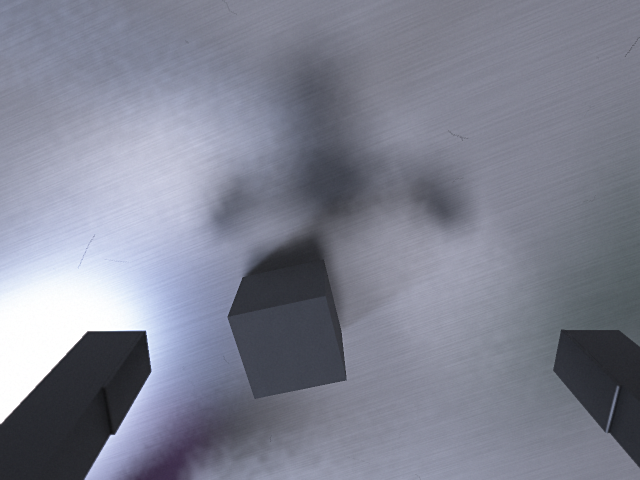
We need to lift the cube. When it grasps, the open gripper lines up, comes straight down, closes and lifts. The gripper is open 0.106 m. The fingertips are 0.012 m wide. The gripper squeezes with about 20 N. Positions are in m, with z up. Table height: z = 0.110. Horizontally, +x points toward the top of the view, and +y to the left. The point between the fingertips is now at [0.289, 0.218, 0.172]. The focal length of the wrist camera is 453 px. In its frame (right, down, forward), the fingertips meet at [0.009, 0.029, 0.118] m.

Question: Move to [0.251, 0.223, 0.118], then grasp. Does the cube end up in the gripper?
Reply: No

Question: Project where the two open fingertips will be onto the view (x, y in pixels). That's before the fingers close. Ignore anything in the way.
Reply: [195, 360] and [460, 359]

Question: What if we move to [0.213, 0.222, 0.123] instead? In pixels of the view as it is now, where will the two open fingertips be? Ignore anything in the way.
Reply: [201, 446] and [457, 445]

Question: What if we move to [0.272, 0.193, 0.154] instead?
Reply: [257, 368] and [597, 367]

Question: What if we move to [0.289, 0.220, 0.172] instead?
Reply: [140, 351] and [547, 350]
